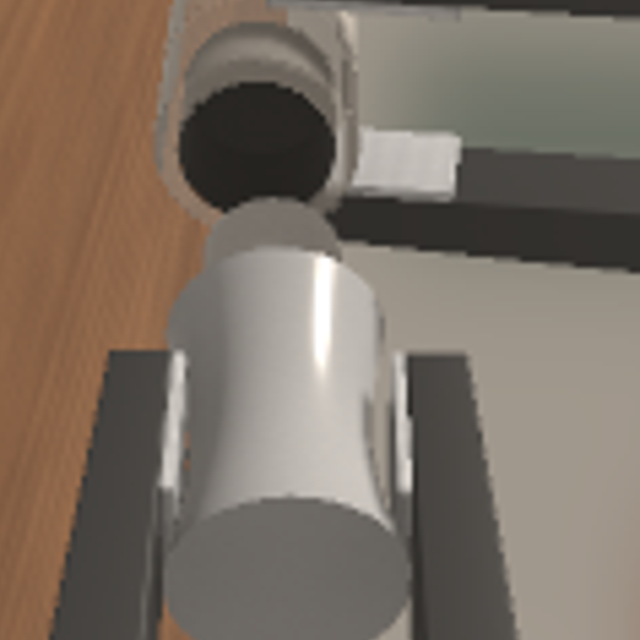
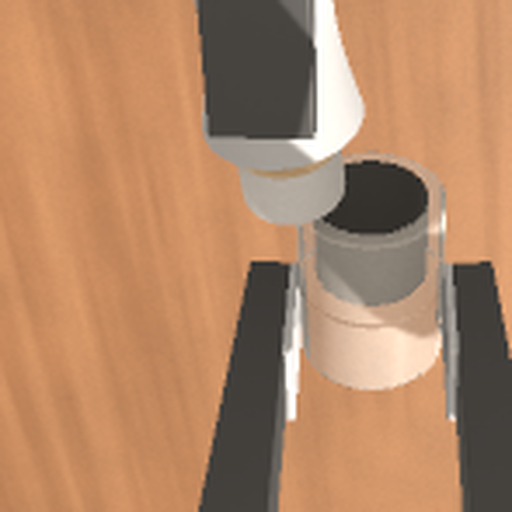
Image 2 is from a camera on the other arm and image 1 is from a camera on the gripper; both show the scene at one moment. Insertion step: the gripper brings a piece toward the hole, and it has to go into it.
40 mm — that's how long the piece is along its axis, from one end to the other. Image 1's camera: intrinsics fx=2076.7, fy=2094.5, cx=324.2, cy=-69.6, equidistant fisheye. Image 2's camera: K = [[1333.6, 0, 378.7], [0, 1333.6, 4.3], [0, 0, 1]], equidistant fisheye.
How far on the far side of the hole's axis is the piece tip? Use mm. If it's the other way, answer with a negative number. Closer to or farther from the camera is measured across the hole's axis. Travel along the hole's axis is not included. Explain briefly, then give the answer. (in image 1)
Image 1: tip at [271, 250], hole at [256, 151]
Image 2: tip at [294, 191], hole at [370, 196]
Let g be the gap along the axis, d the offset away from image 1's camera, and s the offset to the right in image 1
s ≈ 1.7 mm
In image 1 it looks 8.6 mm out along the axis: 0.51 g + 0.86 d - 0.01 s = 8.6
In image 2 it looks 0.7 mm out along the axis: 0.76 g + 0.03 d - 0.65 s = 0.7
Solving: g = 2.0 mm, d = 8.8 mm
Final answer: +8.8

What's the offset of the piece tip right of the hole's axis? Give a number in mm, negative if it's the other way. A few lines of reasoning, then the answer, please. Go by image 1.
Tip at [271, 250], hole at [256, 151]
Gap along the axis ≈ 2.0 mm
Pushed straight in, it lands at [272, 238]
Its miss has a component of 19.0 px right
Scale that way ≈ 11.38 px/mm
Offset = 19.0 / 11.38 = 1.7 mm
Final answer: +1.7

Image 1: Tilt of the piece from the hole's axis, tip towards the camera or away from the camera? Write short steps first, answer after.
If it were straight, the piece would be seen about 33° from end-on
It's seen about 38° from end-on
Its back end leans 38 - 33 = 5° away from the camera, so its tip points towards the camera
Final answer: towards

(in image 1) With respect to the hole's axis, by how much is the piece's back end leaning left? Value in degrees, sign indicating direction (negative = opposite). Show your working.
Tip at [271, 250]
30 mm back along its center line: [283, 490]
If it were straight, that would be at [265, 466]
The difference has a component of 18.3 px right
At about 13.1 px/mm, that's 18.3 / 13.1 = 1.4 mm
Its back end leans asin(1.4 / 30) = 3° that way, so its tip points left
Final answer: -3

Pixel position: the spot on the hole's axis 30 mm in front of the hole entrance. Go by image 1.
[247, 356]

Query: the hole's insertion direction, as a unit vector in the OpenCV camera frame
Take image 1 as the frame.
[-0.01, -0.41, 0.91]

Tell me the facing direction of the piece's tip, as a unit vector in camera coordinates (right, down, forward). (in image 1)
[-0.05, -0.49, 0.87]

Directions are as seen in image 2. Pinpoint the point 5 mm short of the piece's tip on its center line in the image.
[289, 159]

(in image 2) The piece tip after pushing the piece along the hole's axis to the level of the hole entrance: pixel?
[295, 203]

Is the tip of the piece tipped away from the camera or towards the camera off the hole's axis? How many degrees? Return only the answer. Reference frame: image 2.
2 degrees away
